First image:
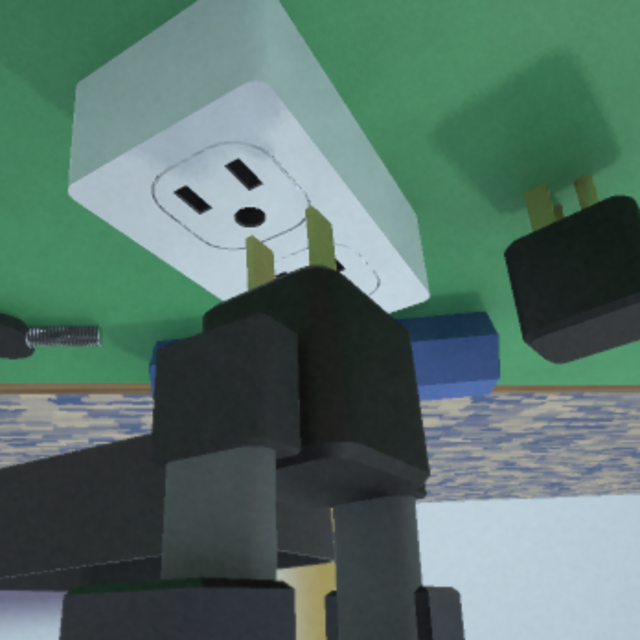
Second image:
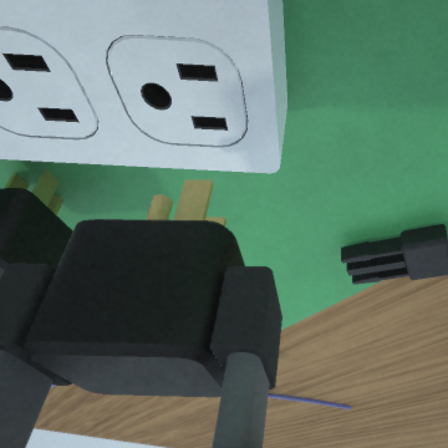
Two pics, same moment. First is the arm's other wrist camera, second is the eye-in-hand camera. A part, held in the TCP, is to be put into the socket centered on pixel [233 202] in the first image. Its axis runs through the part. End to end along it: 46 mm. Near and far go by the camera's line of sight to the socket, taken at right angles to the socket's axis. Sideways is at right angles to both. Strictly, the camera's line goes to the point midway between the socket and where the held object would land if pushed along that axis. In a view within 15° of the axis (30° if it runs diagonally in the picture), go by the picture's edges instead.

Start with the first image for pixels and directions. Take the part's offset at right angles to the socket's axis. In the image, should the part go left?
Yes

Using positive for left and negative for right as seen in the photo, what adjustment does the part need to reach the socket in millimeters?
+13.2 mm

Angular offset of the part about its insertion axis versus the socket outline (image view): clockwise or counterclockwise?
counterclockwise

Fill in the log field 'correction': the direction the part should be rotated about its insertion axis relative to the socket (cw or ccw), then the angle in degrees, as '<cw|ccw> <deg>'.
cw 3

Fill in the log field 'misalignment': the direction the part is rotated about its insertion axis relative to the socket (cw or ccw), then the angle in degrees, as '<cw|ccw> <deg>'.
ccw 3

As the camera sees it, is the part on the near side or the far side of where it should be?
the near side

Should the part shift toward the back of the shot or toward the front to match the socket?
Toward the back
